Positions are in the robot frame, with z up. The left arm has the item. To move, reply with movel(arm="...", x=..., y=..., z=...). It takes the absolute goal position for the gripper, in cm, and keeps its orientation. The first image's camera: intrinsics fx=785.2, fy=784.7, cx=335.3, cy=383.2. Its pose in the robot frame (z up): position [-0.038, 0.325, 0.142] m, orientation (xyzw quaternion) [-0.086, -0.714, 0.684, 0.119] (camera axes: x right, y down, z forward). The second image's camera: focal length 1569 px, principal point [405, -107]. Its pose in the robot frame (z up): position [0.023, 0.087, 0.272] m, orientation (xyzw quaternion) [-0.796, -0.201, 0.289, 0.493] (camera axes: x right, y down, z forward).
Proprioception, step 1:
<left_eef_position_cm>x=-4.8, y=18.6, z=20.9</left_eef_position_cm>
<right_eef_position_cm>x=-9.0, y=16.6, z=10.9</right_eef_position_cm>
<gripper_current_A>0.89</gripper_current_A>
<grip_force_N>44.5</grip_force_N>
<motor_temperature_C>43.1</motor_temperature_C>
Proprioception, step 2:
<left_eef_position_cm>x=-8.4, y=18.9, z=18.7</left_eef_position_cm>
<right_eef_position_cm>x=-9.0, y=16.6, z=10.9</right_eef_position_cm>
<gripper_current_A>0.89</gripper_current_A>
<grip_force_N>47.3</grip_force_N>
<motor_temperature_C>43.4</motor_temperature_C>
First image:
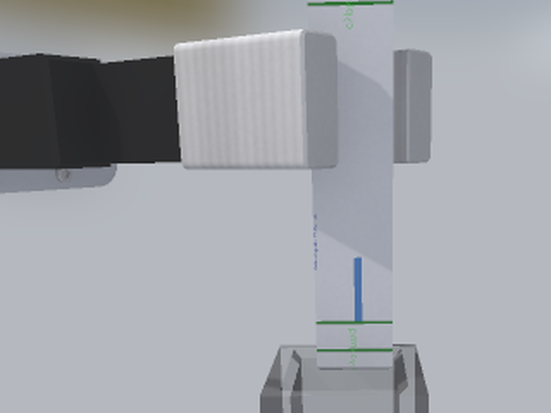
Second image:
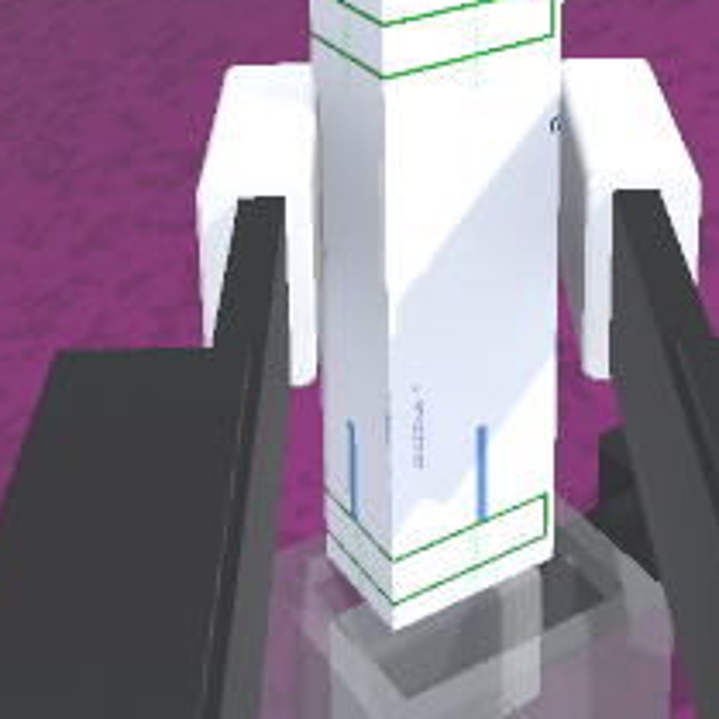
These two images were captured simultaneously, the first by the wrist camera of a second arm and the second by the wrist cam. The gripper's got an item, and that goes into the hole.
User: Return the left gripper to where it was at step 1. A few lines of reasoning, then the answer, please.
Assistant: Now at x=-8.4, y=18.9, z=18.7
Move by x=3.6, y=-0.3, z=2.2
x: -8.4 + 3.6 = -4.8
y: 18.9 - 0.3 = 18.6
z: 18.7 + 2.2 = 20.9
Answer: movel(arm="left", x=-4.8, y=18.6, z=20.9)
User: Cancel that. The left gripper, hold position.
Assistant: movel(arm="left", x=-8.4, y=18.9, z=18.7)
